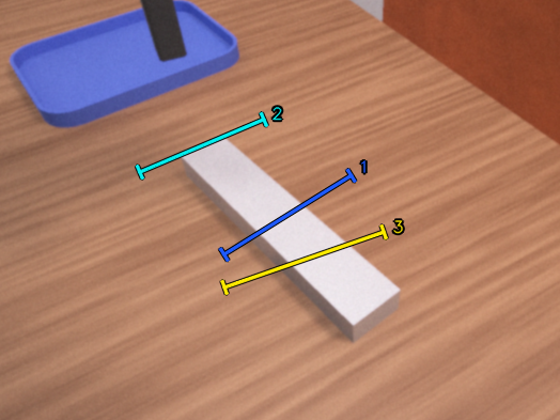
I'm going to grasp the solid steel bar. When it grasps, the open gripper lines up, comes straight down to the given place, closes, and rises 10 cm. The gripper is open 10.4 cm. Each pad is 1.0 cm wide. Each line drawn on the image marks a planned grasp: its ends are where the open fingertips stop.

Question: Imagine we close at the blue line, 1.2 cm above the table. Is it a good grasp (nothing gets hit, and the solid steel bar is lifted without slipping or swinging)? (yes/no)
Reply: yes
